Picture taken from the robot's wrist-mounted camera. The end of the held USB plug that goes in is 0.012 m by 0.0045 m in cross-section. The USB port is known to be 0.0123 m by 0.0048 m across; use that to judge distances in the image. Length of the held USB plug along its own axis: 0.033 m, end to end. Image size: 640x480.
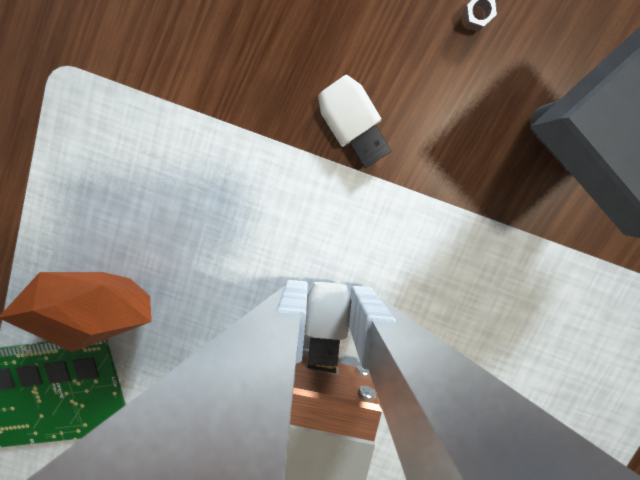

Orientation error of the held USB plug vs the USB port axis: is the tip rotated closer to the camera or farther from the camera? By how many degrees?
Closer, 4.9°

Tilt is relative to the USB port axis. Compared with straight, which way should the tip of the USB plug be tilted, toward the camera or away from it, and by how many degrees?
Away from the camera, 4.9°

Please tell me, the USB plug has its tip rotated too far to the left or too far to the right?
Too far to the right.

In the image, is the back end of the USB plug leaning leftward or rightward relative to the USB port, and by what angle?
Leftward, 6.1°

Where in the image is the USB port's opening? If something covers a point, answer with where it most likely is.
(322, 367)

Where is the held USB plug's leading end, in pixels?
(322, 363)

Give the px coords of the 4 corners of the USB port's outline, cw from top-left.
(307, 361), (336, 367), (336, 373), (307, 367)

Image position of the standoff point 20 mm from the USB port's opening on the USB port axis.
(331, 323)

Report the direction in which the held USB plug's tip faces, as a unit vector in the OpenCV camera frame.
[-0.10, 0.99, 0.09]

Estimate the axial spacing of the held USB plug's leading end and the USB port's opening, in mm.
2.4 mm

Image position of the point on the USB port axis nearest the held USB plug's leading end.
(323, 362)

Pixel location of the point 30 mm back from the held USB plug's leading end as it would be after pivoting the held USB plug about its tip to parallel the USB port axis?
(337, 295)

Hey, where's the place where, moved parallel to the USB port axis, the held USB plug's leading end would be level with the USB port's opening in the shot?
(321, 368)
